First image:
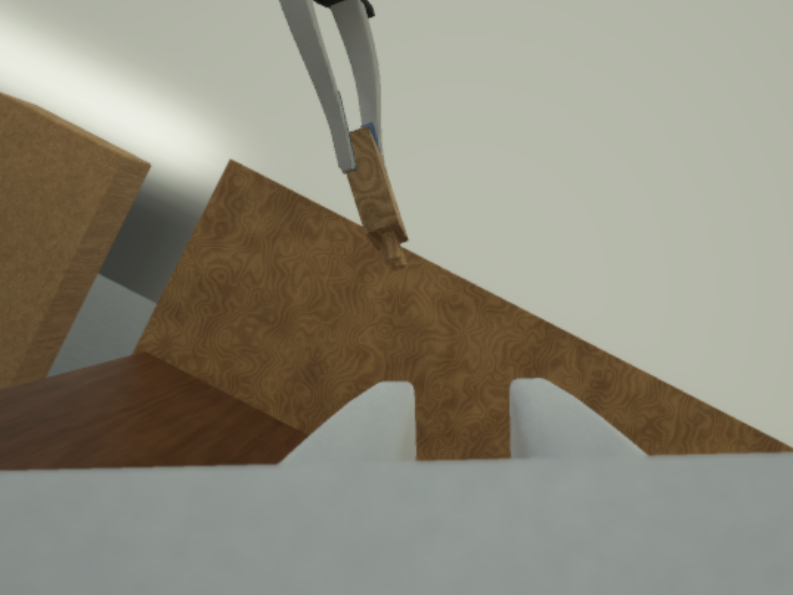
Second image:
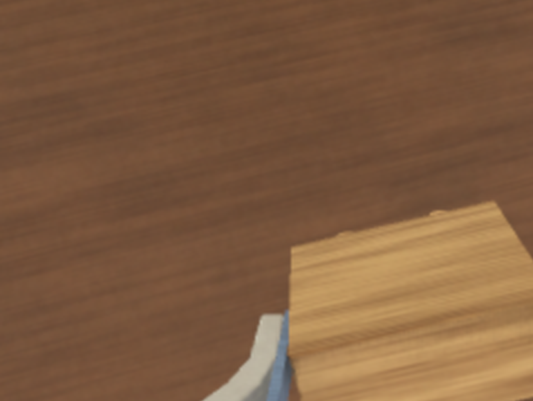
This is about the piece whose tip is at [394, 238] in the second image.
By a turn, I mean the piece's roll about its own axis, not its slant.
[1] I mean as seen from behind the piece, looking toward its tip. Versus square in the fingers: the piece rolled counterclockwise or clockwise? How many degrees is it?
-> counterclockwise, 11°

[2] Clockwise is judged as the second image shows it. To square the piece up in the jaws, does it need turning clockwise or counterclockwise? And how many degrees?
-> clockwise, 11°

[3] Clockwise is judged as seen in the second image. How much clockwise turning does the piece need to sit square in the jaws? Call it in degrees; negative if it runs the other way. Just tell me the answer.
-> 11

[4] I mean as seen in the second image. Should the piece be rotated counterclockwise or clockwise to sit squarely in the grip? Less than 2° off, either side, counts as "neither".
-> clockwise
